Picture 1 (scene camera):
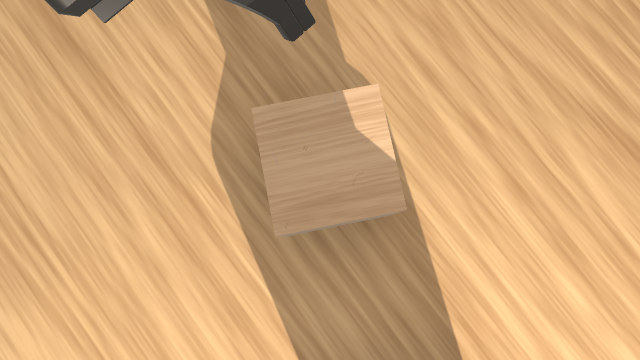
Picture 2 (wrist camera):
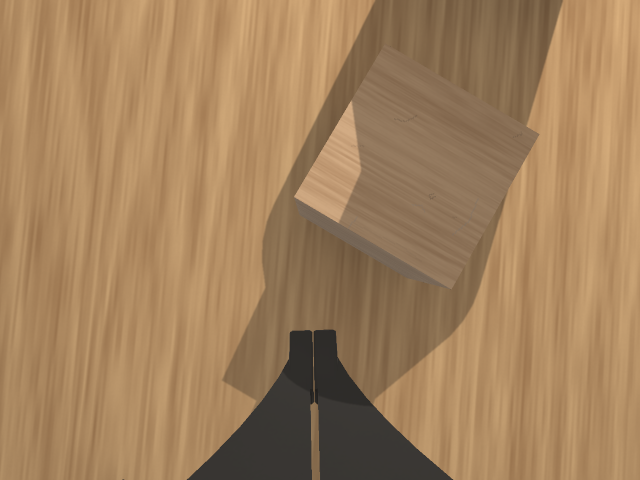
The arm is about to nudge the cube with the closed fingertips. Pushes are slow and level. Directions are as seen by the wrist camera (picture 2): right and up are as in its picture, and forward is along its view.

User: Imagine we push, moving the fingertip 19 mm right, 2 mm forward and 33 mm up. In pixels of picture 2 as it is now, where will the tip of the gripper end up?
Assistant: (379, 224)

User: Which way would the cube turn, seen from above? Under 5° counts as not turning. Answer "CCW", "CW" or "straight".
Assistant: straight
